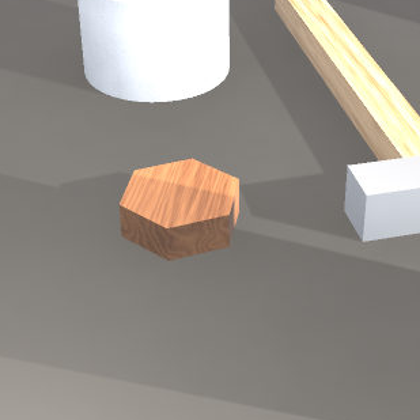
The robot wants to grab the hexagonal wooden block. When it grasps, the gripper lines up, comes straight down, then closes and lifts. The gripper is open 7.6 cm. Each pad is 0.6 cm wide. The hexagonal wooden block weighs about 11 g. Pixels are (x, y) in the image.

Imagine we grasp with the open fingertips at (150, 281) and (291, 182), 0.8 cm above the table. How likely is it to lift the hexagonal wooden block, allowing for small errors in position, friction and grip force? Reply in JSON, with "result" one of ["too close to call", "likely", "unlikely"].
{"result": "unlikely"}
